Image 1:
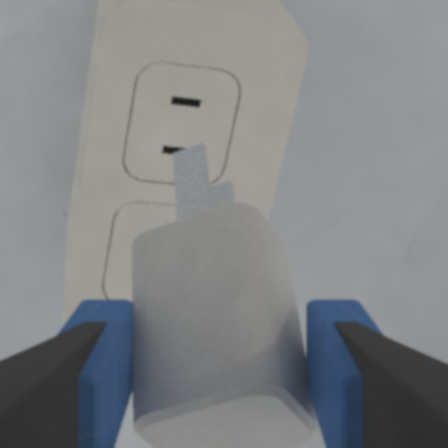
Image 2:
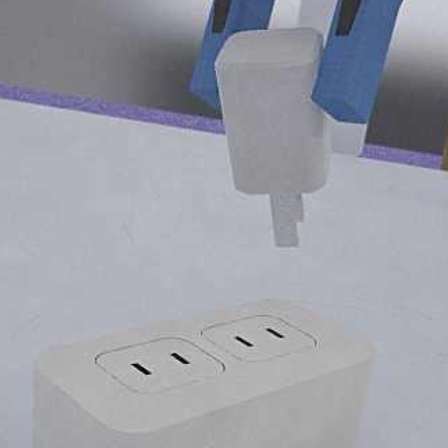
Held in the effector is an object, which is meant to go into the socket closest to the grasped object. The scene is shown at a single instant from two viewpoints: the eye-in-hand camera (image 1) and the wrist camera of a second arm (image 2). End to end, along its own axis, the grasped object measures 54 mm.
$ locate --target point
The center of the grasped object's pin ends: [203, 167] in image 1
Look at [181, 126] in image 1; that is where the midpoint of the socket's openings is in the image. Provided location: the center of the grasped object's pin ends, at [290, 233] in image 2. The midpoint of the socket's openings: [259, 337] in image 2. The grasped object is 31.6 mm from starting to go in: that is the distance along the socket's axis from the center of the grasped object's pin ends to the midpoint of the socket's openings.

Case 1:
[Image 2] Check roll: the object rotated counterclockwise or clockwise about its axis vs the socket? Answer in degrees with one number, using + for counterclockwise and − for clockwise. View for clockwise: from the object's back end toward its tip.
38

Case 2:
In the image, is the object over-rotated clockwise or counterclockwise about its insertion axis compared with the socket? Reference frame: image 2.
counterclockwise

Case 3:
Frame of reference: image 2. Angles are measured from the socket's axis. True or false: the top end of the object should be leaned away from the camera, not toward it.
True

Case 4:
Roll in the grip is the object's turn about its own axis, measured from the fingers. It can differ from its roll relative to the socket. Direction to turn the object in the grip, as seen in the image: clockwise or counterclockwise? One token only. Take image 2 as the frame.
clockwise

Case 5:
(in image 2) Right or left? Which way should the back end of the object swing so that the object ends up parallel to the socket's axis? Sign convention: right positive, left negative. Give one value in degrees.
14

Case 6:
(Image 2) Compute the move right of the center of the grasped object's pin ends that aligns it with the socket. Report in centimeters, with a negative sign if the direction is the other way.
-0.42

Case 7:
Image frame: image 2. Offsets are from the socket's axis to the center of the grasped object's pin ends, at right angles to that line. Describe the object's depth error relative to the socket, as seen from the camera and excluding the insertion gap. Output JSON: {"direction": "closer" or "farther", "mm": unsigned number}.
{"direction": "farther", "mm": 4.2}

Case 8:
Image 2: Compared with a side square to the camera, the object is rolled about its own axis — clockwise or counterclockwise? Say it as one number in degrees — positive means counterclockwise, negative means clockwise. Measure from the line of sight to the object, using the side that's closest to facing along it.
-12

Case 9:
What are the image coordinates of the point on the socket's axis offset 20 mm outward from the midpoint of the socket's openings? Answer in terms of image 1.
[190, 166]

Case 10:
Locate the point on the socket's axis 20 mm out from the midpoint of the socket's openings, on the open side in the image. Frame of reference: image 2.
[269, 274]

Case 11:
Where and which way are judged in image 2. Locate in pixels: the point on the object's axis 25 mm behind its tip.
[281, 153]

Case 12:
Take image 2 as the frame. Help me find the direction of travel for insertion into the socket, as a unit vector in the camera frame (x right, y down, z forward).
[-0.14, 0.89, 0.44]

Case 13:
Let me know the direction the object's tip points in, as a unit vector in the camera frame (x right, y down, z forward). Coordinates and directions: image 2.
[0.12, 0.74, 0.66]

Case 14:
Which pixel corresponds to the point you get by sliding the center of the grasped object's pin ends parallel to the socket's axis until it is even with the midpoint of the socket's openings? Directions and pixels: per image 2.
[274, 333]

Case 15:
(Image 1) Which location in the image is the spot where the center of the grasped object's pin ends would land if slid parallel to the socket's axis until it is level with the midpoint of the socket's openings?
[186, 103]
